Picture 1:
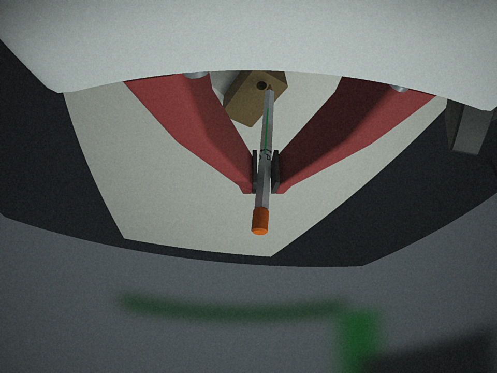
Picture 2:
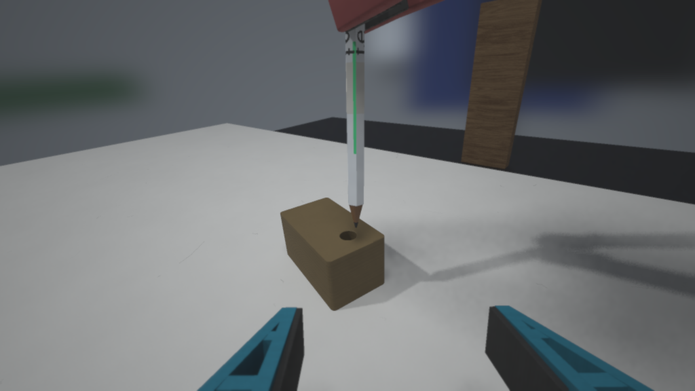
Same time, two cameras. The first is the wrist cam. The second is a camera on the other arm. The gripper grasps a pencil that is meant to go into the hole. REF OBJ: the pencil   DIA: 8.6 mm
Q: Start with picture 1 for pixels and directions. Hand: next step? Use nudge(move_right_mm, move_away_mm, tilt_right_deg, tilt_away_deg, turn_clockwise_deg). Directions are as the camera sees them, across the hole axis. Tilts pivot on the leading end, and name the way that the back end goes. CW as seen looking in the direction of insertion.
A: nudge(-7.5, 7.0, 6, 1, 0)
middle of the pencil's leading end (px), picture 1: [269, 84]
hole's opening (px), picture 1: [261, 85]
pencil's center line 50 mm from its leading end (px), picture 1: [267, 121]
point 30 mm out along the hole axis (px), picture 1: [263, 105]
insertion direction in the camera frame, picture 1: [0.00, -0.84, 0.54]
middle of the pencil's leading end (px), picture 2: [356, 227]
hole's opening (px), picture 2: [348, 235]
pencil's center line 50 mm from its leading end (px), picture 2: [355, 127]
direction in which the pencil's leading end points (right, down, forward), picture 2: [0.02, 0.94, 0.34]
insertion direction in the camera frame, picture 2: [0.05, 0.90, 0.43]
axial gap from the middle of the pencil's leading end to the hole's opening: 10.5 mm
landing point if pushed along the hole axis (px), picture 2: [356, 244]
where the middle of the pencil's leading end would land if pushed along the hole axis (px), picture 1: [269, 78]
